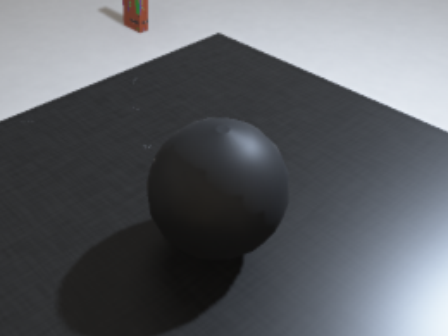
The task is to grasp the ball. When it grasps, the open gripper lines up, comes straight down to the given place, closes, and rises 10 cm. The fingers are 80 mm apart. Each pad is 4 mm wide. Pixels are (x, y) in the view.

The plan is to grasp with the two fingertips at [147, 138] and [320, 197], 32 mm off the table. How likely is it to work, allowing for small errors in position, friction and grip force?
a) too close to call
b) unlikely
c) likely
a
